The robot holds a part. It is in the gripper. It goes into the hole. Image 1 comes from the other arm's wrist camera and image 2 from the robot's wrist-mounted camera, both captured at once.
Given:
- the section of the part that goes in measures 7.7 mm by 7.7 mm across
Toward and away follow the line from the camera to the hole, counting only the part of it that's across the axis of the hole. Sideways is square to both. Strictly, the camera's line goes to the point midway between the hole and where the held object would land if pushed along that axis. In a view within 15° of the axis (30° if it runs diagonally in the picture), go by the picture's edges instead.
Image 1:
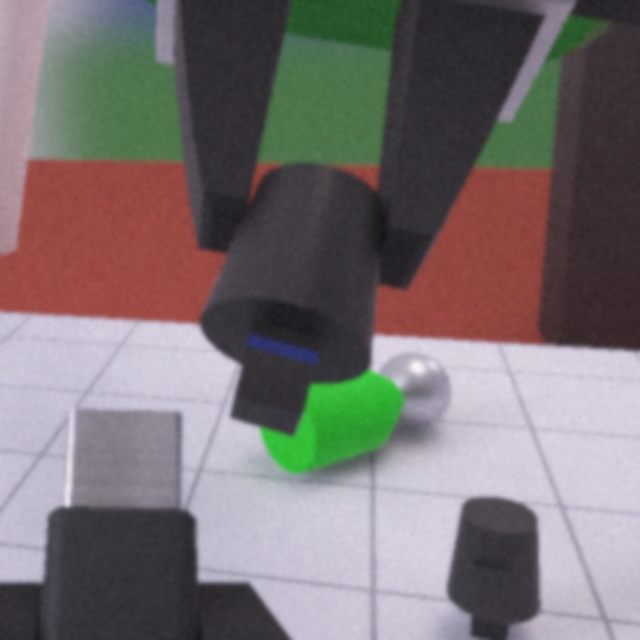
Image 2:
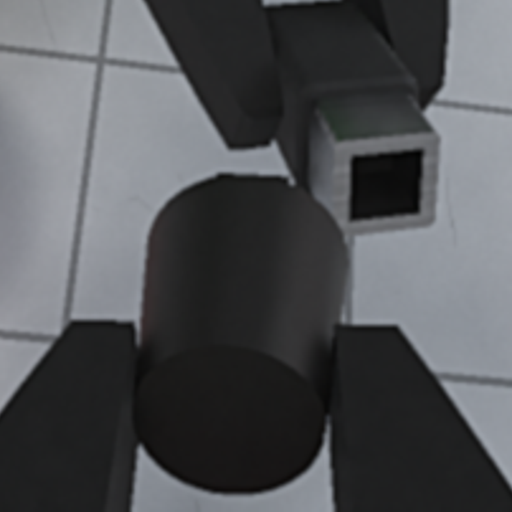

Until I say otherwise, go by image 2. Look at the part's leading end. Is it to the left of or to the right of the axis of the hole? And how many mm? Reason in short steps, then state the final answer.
Tip at (253, 203), hole at (386, 185)
Gap along the axis ≈ 1.3 mm
Pushed straight in, it lands at (250, 196)
Its miss has a component of 126.6 px left
Scale that way ≈ 9.25 px/mm
Offset = 126.6 / 9.25 = 13.7 mm
So: Left, 13.7 mm
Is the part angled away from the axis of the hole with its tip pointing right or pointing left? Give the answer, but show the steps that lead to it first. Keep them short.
Tip at (253, 203)
20 mm back along its center line: (237, 338)
If it were straight, that would be at (300, 327)
The difference has a component of 61.3 px left
At about 11.3 px/mm, that's 61.3 / 11.3 = 5.4 mm
Its rear end leans asin(5.4 / 20) = 16° that way, so its tip points right
So: Right
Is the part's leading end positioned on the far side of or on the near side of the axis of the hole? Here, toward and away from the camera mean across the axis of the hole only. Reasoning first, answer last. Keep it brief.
Image 2: tip at (253, 203), hole at (386, 185)
Image 1: tip at (264, 416), hole at (126, 426)
Let g be the gap along the axis, d the offset away from image 2's camera, and s the offset to the right in image 2
s ≈ -13.7 mm
In image 2 it looks -5.4 mm out along the axis: 0.6 g + 0.8 d + 0.07 s = -5.4
In image 1 it looks 1.5 mm out along the axis: 0.96 g - 0.27 d + 0.11 s = 1.5
Solving: g = 1.3 mm, d = -6.5 mm
So: Near side
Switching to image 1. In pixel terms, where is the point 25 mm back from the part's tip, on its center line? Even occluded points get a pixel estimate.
(311, 231)
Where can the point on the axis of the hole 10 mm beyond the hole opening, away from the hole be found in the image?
(128, 341)
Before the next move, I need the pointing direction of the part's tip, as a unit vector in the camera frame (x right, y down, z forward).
[-0.30, 0.82, -0.49]
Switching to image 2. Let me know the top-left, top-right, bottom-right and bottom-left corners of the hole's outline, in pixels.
(352, 157), (422, 149), (418, 212), (350, 220)
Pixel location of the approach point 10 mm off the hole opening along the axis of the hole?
(418, 238)
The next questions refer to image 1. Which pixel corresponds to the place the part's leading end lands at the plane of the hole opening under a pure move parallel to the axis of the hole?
(265, 428)
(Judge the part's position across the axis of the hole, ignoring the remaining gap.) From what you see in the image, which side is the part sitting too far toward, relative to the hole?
The right
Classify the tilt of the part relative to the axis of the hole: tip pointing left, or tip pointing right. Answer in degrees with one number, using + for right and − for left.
-16
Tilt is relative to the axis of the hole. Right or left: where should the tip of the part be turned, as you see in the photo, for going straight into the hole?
right
